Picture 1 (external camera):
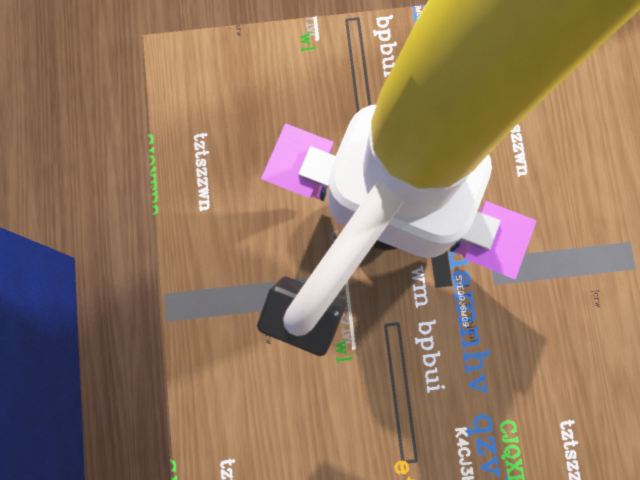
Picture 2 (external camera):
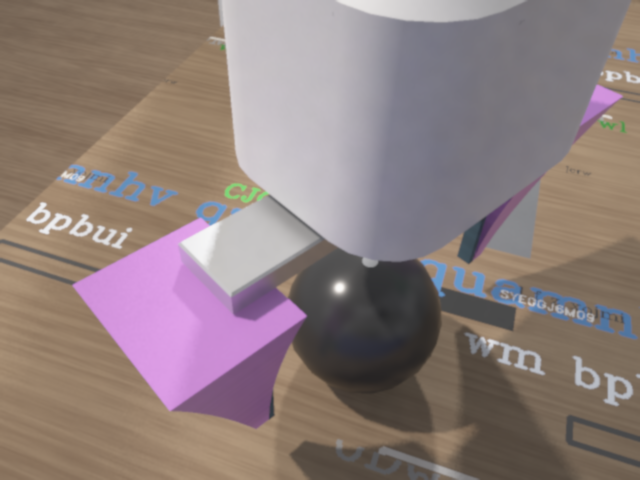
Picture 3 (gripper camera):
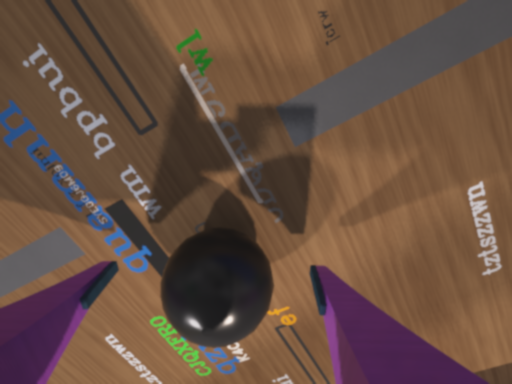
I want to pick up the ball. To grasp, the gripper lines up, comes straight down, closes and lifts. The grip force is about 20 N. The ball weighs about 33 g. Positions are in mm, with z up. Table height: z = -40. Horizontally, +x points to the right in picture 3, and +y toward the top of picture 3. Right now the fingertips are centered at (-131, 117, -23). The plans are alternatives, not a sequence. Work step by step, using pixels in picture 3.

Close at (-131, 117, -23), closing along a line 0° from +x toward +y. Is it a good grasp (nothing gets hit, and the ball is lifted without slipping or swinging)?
Open fingertips: (118, 265) and (309, 269)
Their height above the table: 17 mm
Way in: clear.
The fingers overlap it by 30 mm from their tips.
Width at the pads: 46 mm
Once gripped, the pads press on it about 10° from head-on.
Weight: about 33 g
Center of mass: (218, 283), 4 mm horizontally from the middle of where it's gripped
The pads can hold that.
Answer: Yes.

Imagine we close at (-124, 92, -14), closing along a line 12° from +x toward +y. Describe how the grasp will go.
Open fingertips: (140, 337) and (323, 312)
Their height above the table: 26 mm
Way in: clear.
The fingers overlap it by 11 mm from their tips.
They meet a corner or a slope.
That's too steep for friction to hold.
Answer: It slips out as the fingers close.

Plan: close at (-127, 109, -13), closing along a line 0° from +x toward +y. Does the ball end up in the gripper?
Open fingertips: (118, 296) and (321, 301)
Their height above the table: 27 mm
Way in: clear.
The fingers overlap it by 19 mm from their tips.
Width at the pads: 44 mm
Once gripped, the pads press on it about 15° from head-on.
Weight: about 33 g
Center of mass: (218, 283), 5 mm horizontally from the middle of where it's gripped
The pads can hold that.
Answer: Yes.
